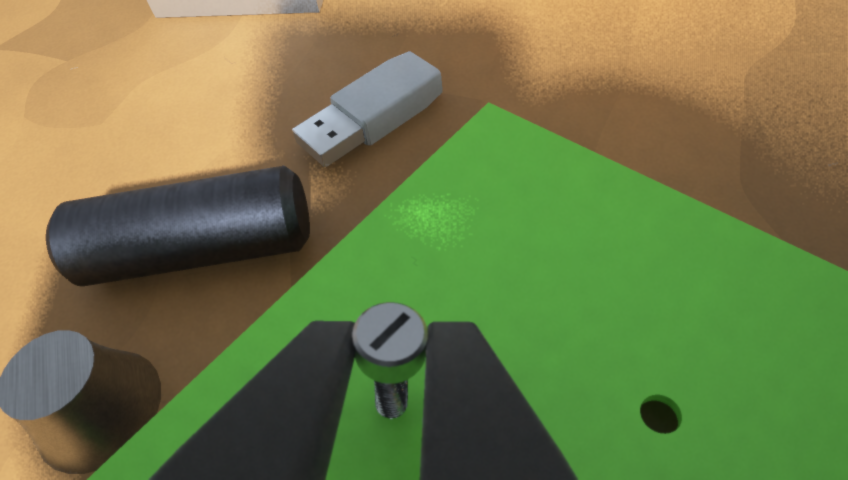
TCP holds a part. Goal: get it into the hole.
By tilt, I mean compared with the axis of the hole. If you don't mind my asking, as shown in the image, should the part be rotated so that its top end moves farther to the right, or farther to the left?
Its top end should move 6.6° farther to the left.

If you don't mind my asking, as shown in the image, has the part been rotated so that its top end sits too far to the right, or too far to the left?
Its top end sits 6.6° too far to the right.

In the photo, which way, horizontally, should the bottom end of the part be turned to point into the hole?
Right

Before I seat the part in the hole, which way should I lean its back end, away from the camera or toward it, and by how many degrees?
Toward the camera, by 5.6 degrees.

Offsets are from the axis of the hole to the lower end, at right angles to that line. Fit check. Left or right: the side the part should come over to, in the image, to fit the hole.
Right
